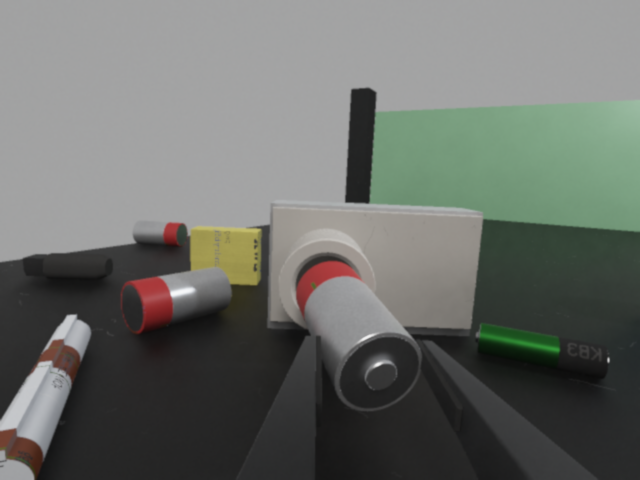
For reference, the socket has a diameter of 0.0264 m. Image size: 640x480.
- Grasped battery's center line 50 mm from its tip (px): [380, 373]
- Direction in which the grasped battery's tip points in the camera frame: [-0.27, -0.32, 0.91]
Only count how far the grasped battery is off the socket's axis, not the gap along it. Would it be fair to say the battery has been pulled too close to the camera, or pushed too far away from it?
pulled
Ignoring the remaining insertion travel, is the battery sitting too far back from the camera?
No.
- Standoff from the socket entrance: 9 mm
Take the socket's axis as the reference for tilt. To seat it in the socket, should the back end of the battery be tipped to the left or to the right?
left
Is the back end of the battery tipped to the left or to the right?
right
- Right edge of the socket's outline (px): [358, 284]
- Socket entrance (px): [326, 287]
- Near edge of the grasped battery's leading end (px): [327, 261]
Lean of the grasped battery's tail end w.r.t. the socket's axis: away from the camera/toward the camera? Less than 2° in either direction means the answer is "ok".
Away
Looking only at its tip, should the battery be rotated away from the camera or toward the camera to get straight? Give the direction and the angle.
Away from the camera, 12°
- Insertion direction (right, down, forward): [-0.01, -0.16, 0.99]
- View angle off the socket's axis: 16°
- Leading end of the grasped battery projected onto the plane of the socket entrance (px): [327, 285]
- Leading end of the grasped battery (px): [328, 291]
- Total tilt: 18°
